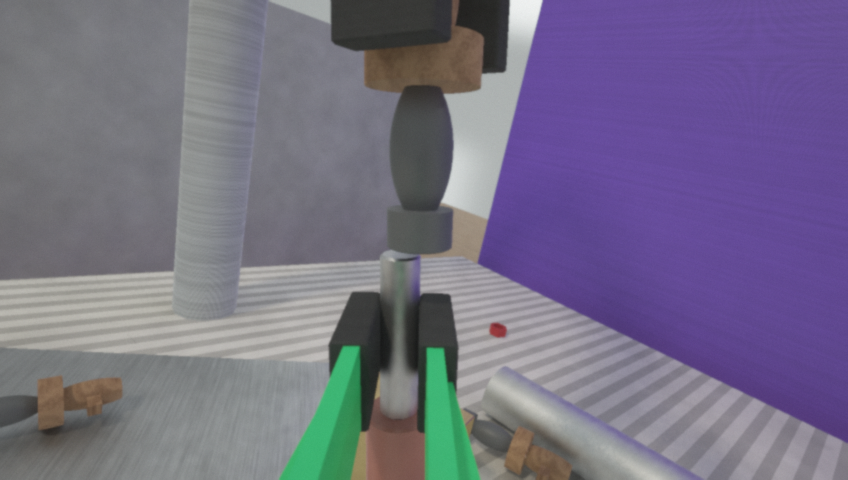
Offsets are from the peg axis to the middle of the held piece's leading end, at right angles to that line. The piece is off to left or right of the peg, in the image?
Right

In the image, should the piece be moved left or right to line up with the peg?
Left

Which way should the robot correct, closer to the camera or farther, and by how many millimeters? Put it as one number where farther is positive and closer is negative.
+4 mm

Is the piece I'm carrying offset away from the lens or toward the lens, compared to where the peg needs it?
It's offset toward the lens.

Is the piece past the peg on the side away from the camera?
No
